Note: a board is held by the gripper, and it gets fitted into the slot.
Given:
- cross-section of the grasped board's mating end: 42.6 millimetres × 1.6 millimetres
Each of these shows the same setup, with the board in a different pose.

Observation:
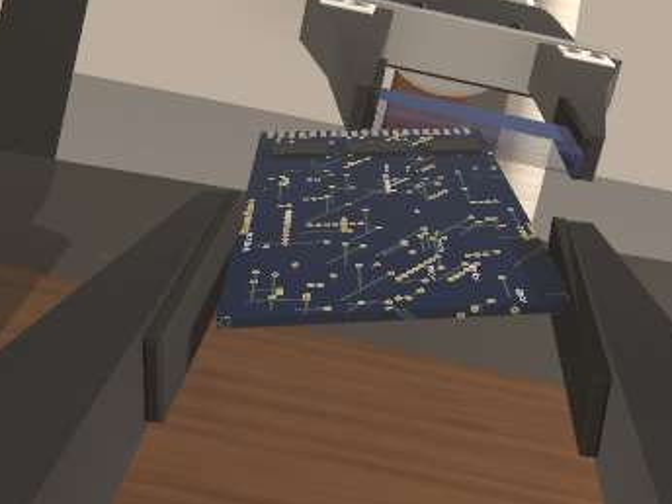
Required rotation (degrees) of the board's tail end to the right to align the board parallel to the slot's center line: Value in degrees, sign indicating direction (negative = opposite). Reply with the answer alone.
-7

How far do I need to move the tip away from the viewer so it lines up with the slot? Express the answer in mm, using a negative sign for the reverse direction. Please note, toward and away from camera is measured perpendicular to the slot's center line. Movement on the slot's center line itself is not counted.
5

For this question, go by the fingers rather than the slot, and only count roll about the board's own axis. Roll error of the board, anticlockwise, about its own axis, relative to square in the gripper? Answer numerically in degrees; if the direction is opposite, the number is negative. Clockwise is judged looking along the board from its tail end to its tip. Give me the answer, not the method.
4

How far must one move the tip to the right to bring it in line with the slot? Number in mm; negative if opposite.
22

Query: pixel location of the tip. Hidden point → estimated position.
(371, 133)

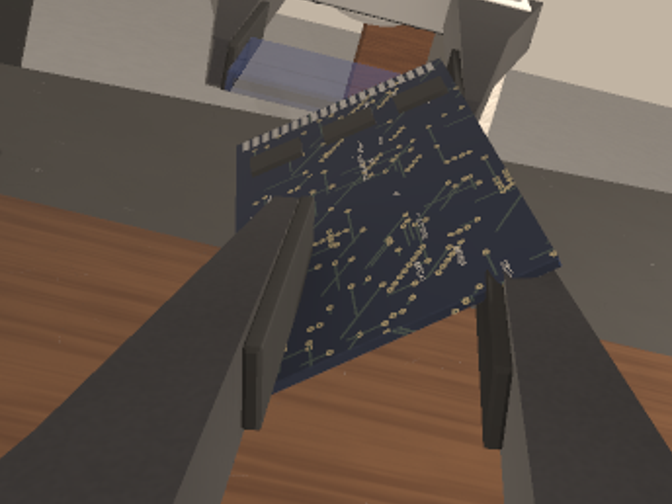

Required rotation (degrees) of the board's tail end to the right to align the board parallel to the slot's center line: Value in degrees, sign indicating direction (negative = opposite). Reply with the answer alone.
-12

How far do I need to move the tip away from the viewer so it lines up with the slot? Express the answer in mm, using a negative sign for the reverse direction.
2

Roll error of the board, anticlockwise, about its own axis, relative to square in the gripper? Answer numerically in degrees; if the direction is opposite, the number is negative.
25

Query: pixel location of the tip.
(340, 104)

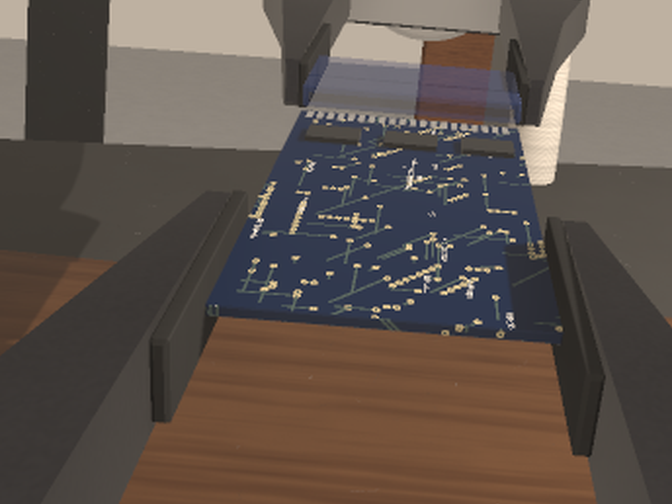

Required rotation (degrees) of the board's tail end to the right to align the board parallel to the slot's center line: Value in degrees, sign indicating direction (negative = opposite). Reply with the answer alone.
0

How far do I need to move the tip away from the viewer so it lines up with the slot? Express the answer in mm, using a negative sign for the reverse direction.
0

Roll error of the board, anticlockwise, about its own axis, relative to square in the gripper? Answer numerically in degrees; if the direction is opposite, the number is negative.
0

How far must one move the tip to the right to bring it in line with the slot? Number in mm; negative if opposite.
0

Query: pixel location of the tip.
(409, 122)

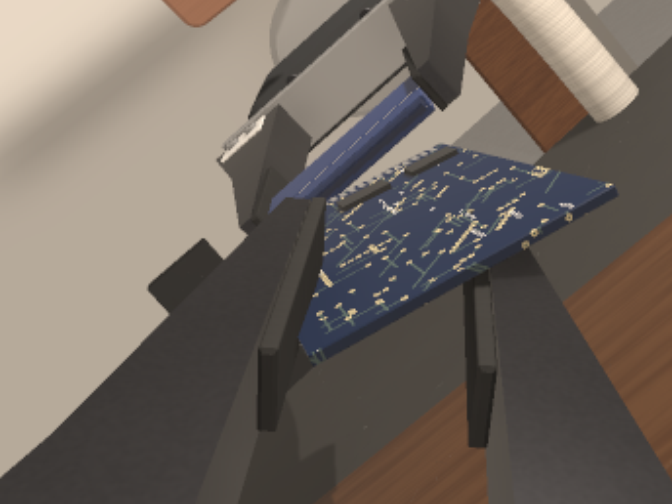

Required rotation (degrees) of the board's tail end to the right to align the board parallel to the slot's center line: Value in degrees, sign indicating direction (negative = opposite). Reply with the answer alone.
-12

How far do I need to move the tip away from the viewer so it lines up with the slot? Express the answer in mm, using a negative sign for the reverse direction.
0

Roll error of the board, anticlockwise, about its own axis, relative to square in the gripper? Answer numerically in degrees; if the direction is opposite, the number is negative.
30

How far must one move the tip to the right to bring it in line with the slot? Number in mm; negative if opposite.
0

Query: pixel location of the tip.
(348, 193)

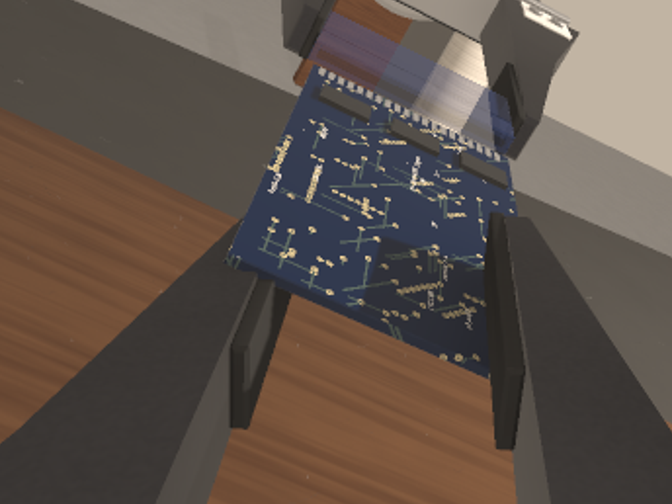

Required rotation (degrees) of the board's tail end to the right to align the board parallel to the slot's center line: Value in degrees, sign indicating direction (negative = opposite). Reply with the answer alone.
0

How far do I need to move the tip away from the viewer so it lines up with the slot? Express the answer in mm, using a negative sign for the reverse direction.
0

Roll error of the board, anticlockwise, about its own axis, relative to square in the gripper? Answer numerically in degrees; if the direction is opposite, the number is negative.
-23

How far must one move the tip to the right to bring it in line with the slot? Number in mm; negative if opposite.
0

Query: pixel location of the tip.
(411, 114)
